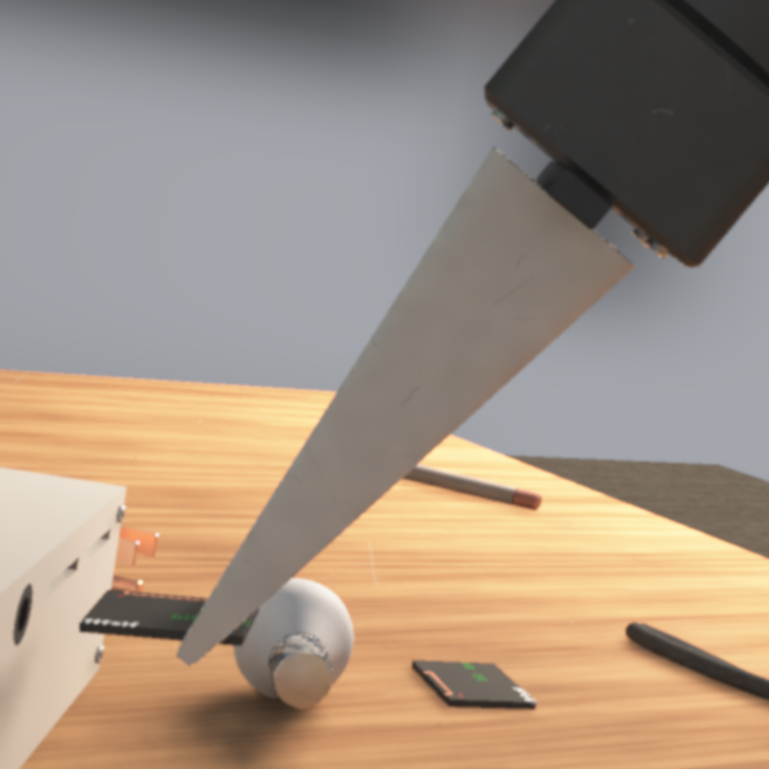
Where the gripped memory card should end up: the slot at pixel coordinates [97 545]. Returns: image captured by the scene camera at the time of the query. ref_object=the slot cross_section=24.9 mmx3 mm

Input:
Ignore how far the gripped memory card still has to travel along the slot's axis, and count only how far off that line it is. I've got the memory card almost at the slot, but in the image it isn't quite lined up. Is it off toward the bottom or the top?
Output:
bottom
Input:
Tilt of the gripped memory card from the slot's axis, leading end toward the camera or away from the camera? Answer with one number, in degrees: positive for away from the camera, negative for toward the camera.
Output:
1
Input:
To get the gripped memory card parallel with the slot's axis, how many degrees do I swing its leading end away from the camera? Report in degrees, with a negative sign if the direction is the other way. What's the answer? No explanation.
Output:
-1
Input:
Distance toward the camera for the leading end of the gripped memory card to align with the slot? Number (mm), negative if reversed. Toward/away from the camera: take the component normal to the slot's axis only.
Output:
-41.7
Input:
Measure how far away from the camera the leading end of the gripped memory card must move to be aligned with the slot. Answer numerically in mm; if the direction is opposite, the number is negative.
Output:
41.7
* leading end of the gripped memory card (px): (93, 609)
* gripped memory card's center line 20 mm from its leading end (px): (192, 618)
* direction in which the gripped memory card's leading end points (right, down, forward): [-0.99, -0.10, -0.05]
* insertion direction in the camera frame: [-0.99, -0.16, -0.05]
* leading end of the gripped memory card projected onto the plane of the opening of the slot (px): (46, 602)
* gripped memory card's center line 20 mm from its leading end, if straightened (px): (191, 624)
